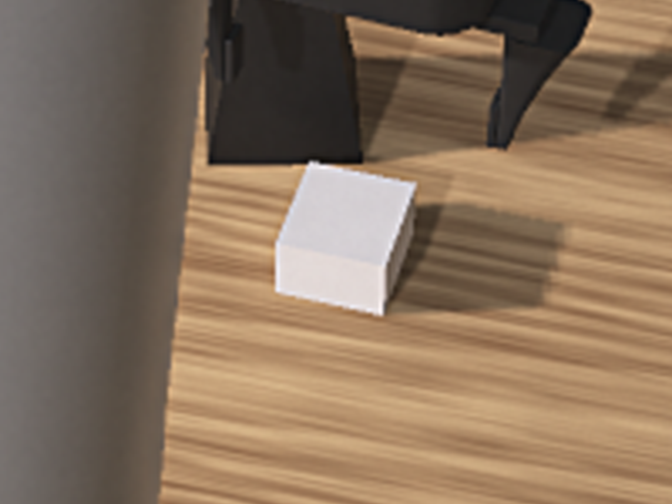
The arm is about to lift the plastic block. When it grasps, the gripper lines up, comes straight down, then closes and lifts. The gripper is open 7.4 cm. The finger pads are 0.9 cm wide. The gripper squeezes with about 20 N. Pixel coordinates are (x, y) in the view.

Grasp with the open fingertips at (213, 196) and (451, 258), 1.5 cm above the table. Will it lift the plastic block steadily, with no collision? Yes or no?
Yes
